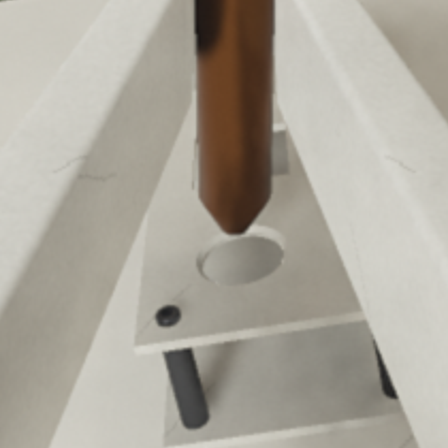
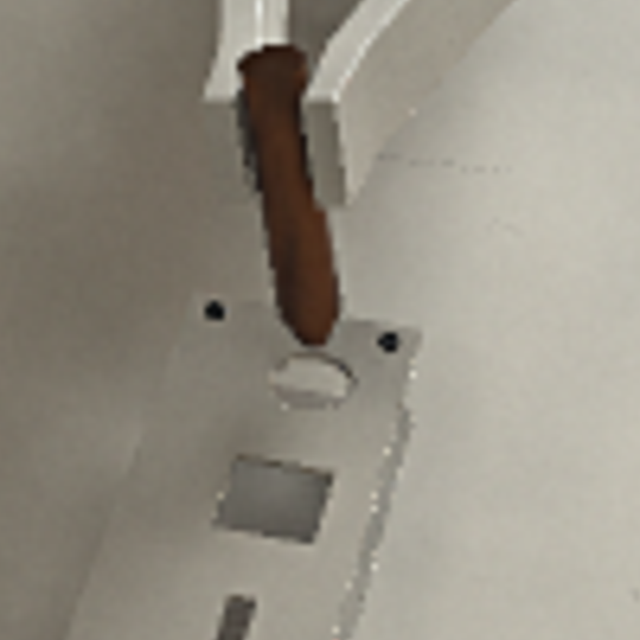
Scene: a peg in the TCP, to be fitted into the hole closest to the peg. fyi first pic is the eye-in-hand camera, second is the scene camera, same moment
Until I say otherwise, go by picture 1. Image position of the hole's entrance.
(242, 254)
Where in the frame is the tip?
(234, 226)
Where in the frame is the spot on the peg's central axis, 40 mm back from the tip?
(234, 24)
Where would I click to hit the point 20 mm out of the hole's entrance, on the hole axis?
(219, 158)
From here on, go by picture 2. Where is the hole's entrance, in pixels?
(311, 381)
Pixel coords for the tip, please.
(315, 341)
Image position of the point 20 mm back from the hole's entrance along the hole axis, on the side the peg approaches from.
(315, 304)
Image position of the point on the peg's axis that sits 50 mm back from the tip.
(280, 117)
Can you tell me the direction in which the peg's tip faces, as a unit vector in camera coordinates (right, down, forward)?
[0.17, 0.77, 0.62]
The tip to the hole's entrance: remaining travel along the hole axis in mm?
7.9 mm
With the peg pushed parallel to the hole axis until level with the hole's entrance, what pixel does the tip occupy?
(313, 371)
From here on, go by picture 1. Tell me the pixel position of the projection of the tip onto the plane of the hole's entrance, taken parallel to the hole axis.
(243, 263)
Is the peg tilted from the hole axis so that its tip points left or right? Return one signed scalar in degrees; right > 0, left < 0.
-9.9
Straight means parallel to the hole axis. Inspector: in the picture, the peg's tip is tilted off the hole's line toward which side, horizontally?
Left
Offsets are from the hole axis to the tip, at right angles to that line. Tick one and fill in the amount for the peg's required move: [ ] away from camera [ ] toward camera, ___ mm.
Away from camera, 2.6 mm
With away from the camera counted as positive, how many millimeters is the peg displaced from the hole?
-2.6 mm
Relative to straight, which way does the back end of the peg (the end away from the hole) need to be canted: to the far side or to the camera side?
Far side
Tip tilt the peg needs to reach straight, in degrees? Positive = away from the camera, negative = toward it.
-6.9°
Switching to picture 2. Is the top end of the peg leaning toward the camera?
No
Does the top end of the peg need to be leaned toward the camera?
Yes
